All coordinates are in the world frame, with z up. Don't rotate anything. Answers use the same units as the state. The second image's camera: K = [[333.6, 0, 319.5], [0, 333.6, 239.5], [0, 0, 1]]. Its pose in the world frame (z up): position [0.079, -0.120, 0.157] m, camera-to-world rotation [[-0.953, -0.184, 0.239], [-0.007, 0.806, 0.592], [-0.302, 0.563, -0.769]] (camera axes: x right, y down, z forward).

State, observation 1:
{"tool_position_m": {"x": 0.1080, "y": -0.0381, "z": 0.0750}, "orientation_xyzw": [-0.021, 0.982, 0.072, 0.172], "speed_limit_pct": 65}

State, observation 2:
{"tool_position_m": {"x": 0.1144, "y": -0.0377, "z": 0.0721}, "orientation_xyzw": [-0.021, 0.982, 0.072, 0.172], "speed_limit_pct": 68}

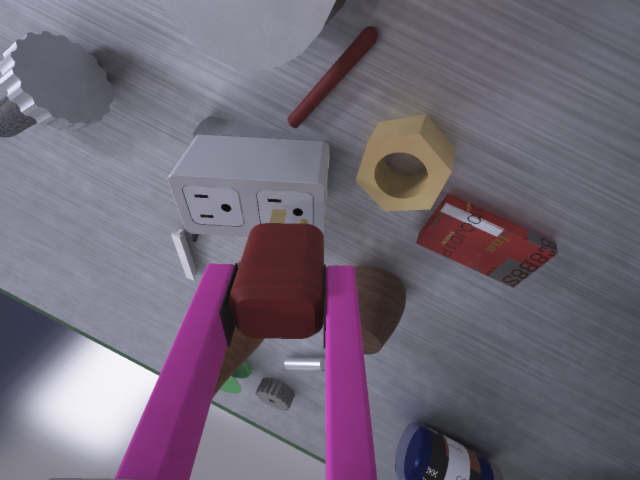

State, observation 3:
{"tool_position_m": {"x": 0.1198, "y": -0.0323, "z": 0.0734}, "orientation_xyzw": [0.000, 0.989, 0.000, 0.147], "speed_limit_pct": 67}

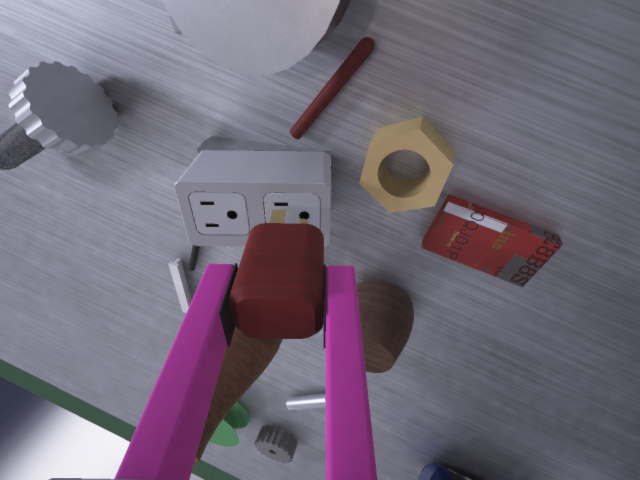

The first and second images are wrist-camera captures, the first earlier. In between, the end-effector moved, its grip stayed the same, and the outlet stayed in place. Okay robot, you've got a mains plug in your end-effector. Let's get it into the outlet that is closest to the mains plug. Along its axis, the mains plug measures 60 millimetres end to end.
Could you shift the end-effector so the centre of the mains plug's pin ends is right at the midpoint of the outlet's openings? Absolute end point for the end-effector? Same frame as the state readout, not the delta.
{"x": 0.1213, "y": -0.0323, "z": 0.0678}
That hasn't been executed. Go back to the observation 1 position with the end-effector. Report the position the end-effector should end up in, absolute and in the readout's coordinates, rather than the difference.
{"x": 0.1080, "y": -0.0381, "z": 0.0750}
